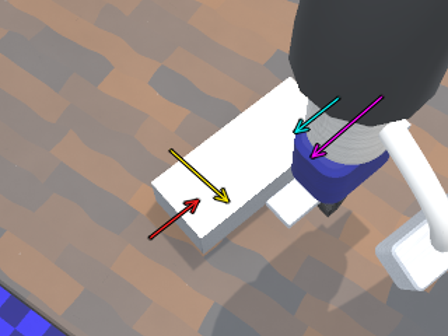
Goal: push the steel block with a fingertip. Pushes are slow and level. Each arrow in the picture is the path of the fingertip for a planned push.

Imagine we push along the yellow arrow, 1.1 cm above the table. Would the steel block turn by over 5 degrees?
Yes
